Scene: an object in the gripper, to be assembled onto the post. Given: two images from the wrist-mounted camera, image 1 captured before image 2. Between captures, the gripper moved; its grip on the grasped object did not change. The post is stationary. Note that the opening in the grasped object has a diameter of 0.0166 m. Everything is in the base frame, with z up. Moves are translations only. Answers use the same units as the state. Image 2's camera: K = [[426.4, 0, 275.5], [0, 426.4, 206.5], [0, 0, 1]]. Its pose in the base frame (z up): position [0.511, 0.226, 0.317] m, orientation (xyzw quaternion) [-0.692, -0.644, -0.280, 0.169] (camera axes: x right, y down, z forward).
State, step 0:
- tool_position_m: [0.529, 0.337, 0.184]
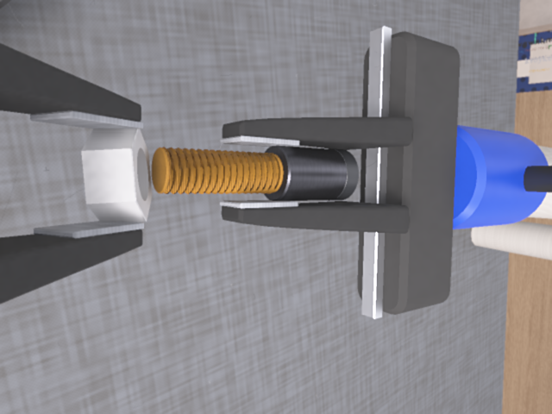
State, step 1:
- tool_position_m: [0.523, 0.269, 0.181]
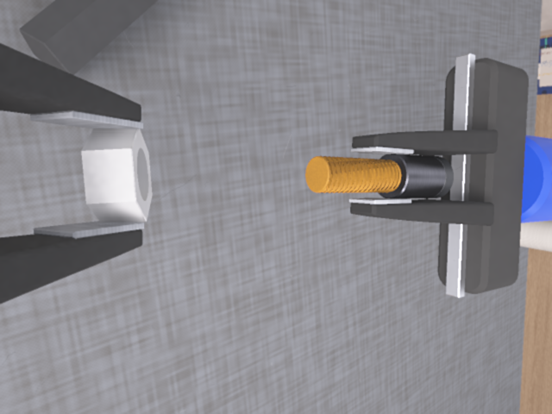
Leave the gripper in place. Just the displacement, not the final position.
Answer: [0.000, 0.000, 0.000]
